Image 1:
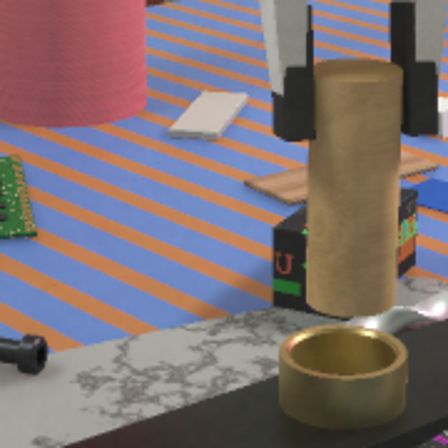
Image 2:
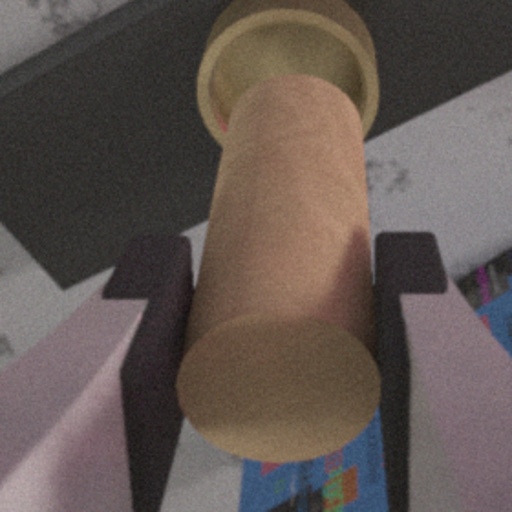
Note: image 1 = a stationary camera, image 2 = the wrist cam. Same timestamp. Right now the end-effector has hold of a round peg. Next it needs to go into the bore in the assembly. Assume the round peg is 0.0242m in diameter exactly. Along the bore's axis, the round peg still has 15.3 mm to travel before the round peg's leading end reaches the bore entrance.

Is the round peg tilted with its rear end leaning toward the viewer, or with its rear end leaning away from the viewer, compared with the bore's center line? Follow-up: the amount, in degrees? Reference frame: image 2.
0°
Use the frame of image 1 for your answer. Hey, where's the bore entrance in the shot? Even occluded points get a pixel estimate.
(342, 350)
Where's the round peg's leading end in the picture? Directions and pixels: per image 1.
(350, 299)
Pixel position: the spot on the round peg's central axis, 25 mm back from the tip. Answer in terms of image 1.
(352, 212)
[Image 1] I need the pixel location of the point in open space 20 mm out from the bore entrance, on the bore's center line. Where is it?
(344, 282)
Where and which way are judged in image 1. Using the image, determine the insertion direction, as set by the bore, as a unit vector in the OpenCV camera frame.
[0.00, 0.96, 0.29]
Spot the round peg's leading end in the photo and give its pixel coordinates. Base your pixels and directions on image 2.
(295, 135)
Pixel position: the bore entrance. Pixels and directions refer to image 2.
(288, 95)
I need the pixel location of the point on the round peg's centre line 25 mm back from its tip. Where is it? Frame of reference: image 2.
(290, 211)
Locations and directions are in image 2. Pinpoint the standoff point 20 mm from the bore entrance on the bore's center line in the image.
(284, 145)
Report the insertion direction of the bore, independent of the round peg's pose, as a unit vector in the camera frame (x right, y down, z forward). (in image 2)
[-0.03, -0.51, 0.86]
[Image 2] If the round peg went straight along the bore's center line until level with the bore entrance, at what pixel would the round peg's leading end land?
(297, 98)
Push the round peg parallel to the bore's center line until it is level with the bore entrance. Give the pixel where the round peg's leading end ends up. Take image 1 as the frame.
(349, 351)
